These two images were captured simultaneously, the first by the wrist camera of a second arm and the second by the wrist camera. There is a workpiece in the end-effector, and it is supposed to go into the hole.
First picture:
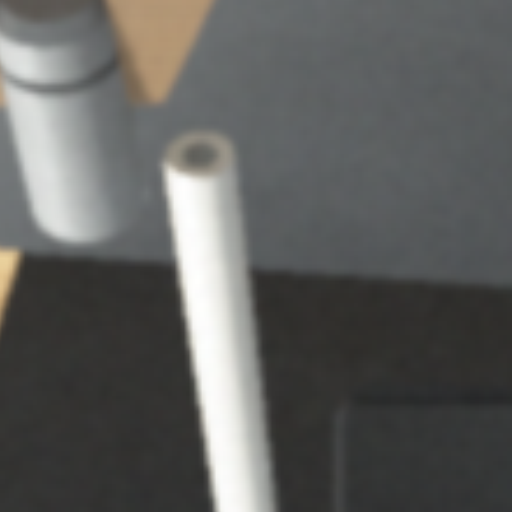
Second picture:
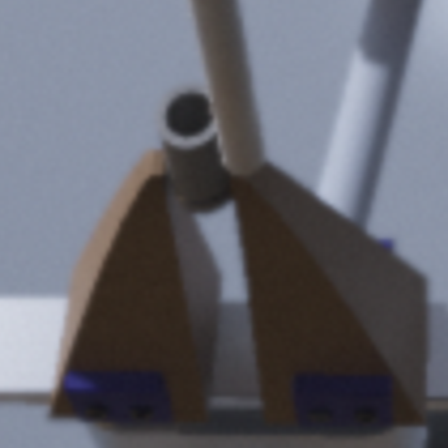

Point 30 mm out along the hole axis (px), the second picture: (163, 7)
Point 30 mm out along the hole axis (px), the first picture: (132, 399)
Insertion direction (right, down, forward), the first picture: [-0.01, -0.70, -0.72]
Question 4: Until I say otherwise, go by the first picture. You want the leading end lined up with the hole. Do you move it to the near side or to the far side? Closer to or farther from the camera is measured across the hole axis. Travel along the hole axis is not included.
Near side
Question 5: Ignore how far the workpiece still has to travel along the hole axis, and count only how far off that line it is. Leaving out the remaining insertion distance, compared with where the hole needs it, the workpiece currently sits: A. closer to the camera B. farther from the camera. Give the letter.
B
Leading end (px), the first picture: (199, 155)
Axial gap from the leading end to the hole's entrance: 2 mm
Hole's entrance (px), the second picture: (189, 114)
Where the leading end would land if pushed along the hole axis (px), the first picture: (198, 143)
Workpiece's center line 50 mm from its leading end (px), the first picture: (240, 463)
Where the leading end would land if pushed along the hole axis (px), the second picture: (245, 159)
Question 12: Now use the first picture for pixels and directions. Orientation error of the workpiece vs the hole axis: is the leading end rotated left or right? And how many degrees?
0 deg
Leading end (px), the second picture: (244, 155)
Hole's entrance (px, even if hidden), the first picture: (91, 198)
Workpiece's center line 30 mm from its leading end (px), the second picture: (223, 48)
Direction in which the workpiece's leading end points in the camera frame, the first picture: [-0.01, -0.70, -0.72]
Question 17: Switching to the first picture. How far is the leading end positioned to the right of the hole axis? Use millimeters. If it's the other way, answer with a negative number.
10
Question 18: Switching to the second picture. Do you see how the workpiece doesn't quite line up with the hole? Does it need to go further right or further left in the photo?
It needs to go further left.
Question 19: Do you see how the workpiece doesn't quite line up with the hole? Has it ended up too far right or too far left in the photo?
It's ended up too far right.
